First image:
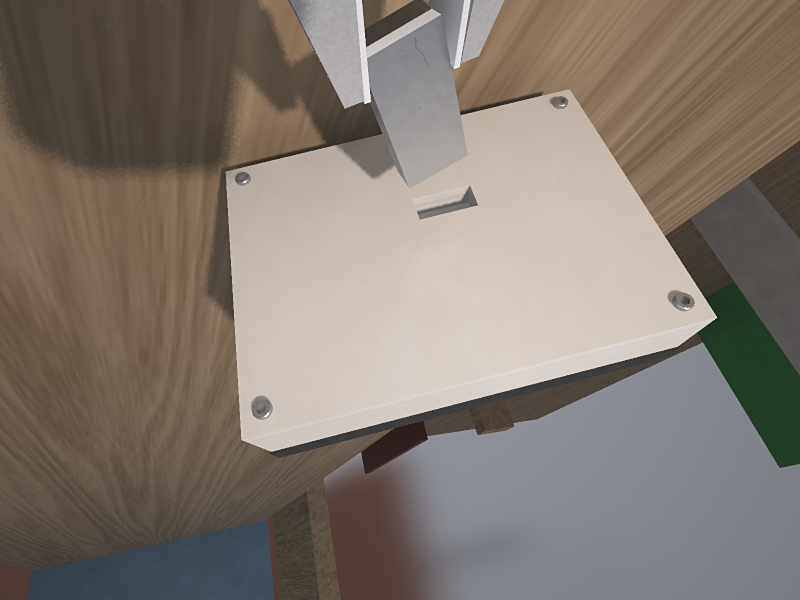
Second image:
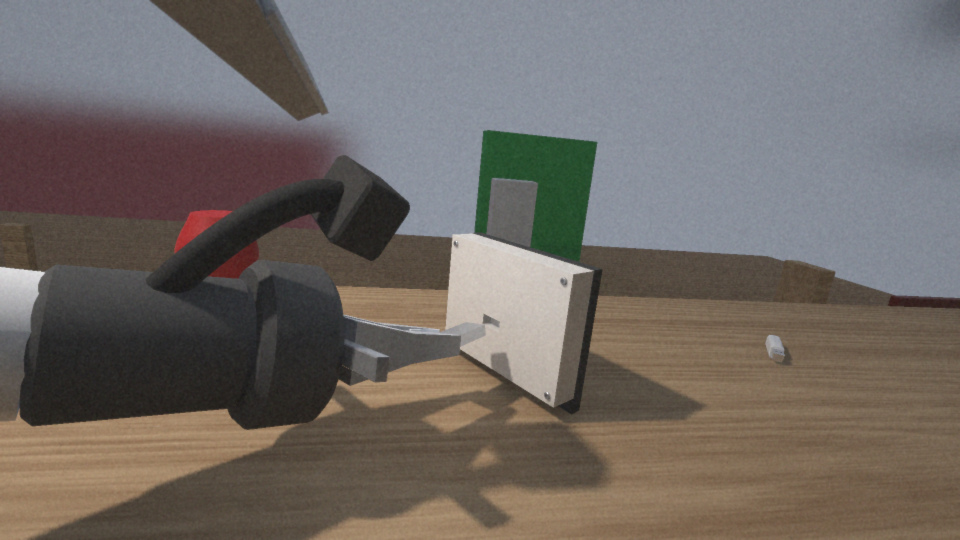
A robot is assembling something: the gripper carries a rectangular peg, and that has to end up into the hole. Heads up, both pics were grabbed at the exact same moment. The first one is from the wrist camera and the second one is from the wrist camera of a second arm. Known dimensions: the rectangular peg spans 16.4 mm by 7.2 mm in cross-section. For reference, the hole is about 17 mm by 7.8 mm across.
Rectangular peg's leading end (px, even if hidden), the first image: (432, 166)
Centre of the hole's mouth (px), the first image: (445, 202)
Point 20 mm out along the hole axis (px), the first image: (445, 148)
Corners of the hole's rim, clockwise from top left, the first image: (412, 198), (469, 184), (478, 205), (419, 219)
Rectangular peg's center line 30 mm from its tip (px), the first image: (400, 57)
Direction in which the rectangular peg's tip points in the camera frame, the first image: [0.27, 0.42, 0.86]
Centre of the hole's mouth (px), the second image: (490, 322)
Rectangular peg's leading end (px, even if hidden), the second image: (476, 328)
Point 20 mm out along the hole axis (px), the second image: (468, 328)
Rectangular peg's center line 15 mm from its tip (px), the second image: (461, 334)
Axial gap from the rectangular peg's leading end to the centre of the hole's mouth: 15.5 mm
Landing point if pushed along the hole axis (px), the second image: (494, 324)
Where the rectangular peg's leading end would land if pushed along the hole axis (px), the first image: (434, 205)

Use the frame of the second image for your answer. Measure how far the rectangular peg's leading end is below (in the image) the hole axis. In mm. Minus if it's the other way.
+1.3

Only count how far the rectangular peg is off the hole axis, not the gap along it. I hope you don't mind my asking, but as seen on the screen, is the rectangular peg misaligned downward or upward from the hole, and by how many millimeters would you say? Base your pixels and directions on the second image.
Downward, 1.3 mm

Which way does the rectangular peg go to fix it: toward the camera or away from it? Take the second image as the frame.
Away from the camera, 3.1 mm.

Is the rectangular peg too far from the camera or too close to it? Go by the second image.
Too close to the camera, by 3.1 mm.

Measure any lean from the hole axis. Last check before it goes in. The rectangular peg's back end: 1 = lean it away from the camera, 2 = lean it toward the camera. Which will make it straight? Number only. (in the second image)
1

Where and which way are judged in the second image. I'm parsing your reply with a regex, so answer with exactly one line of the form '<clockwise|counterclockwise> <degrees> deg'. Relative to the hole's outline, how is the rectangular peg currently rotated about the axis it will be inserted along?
counterclockwise 12 deg

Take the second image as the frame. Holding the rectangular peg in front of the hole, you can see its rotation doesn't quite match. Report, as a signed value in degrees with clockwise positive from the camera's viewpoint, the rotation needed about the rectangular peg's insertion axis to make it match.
+12 degrees

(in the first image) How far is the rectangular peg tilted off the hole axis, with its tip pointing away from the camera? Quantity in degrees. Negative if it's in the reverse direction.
+1

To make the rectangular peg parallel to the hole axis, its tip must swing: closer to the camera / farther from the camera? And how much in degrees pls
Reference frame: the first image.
Closer, 1°

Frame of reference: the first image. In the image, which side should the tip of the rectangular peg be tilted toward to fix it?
Left

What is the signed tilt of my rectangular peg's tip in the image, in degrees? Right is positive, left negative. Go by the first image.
11°
